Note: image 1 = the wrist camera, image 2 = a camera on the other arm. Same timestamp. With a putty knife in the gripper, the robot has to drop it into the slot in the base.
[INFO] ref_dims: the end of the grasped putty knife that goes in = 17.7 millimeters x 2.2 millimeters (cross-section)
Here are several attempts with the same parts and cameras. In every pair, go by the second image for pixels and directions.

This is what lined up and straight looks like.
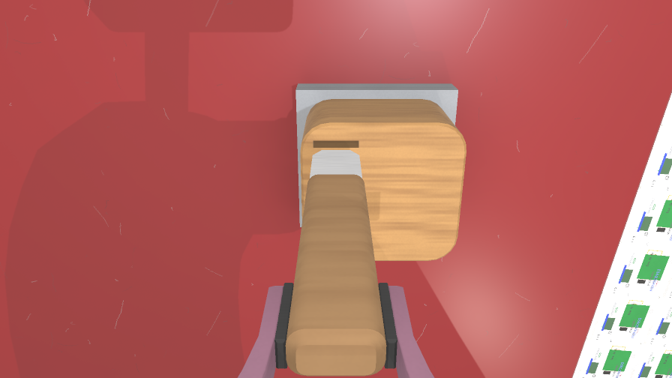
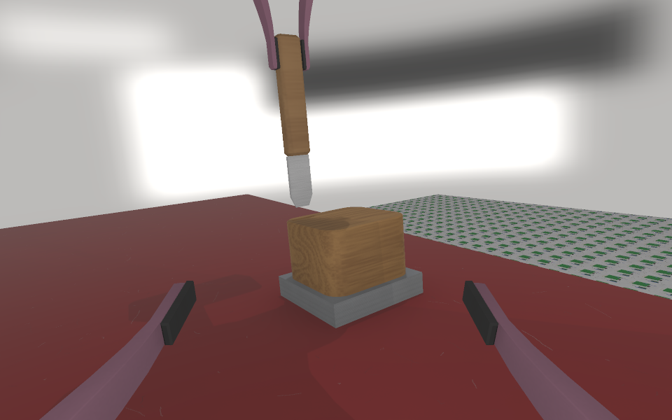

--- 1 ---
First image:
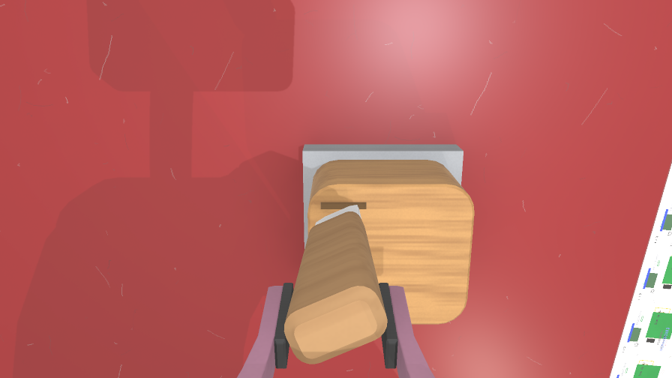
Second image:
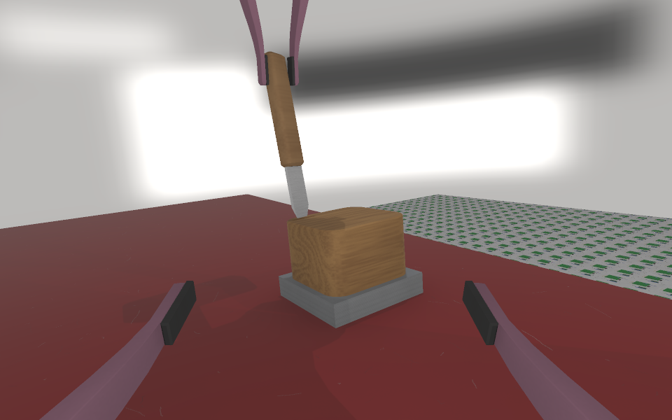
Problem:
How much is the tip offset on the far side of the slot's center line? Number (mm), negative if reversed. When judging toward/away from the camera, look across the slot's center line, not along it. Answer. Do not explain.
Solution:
-3.4

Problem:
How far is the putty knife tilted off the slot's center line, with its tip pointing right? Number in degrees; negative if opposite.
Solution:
4.8

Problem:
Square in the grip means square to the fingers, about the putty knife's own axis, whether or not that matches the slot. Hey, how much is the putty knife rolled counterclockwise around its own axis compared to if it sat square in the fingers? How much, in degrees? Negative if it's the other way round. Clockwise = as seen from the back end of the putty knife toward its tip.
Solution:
23.8

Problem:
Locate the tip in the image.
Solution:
[302, 217]

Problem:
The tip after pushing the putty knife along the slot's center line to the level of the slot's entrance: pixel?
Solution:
[302, 219]
